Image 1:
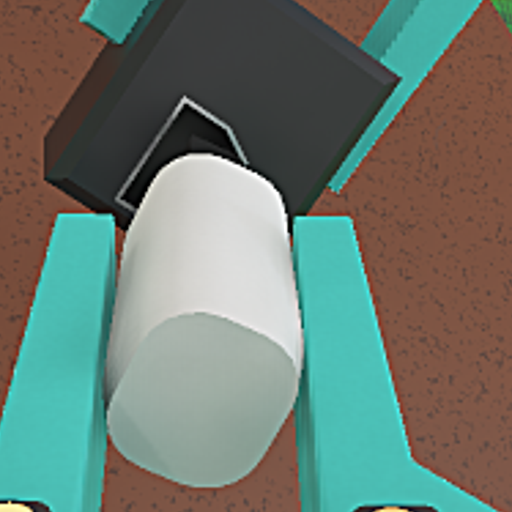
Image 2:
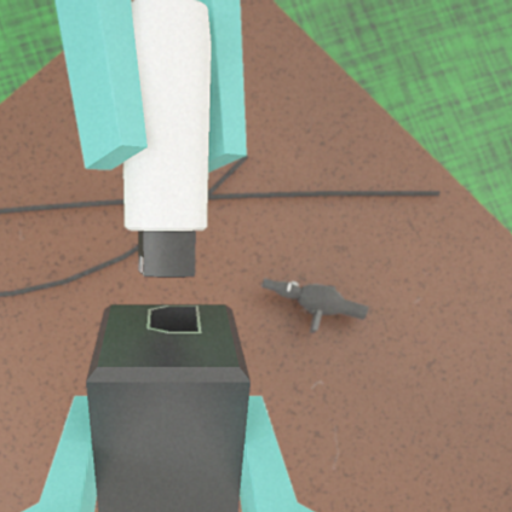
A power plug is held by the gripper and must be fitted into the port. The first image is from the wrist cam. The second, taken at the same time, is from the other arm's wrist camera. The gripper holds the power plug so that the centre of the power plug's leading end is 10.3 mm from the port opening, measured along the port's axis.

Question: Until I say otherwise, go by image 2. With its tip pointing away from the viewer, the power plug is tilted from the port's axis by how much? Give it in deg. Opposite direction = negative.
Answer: -13
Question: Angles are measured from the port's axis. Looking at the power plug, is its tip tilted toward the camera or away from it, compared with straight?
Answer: toward
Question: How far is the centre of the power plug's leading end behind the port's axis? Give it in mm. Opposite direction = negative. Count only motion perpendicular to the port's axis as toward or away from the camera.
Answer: 1.1
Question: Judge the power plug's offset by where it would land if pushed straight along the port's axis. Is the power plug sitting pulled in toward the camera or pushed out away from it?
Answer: Pushed out away from the camera, 1.1 mm.
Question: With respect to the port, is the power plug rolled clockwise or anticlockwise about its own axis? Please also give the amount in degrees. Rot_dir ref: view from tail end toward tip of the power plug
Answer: 9° anticlockwise
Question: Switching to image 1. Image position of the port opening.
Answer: (186, 173)
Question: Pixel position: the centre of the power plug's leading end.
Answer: (204, 203)
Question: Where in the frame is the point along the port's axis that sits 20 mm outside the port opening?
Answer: (205, 202)
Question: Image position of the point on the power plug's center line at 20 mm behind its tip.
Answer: (203, 269)
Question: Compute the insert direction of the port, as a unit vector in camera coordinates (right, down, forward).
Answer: [-0.12, -0.25, 0.96]
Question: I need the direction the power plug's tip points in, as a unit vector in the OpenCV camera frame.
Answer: [0.01, -0.42, 0.91]
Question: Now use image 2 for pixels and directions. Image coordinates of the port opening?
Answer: (173, 318)
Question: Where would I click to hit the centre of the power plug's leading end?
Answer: (164, 274)
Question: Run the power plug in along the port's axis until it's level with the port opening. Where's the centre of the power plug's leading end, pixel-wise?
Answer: (165, 316)
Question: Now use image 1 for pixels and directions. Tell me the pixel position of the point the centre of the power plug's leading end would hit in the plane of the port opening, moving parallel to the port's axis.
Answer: (194, 188)
